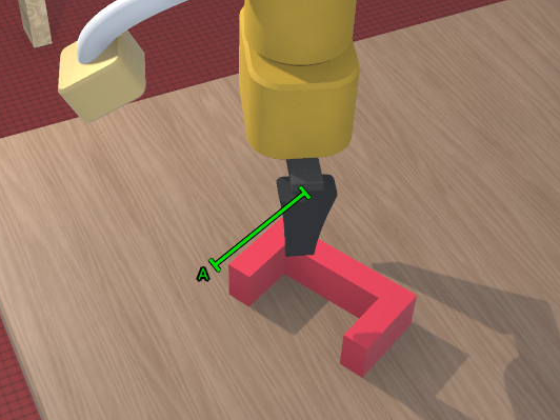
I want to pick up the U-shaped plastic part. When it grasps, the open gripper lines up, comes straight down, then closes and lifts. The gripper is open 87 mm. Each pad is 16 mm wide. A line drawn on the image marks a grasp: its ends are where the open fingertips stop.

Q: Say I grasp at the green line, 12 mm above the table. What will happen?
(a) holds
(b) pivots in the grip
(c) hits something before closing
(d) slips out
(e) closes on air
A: e
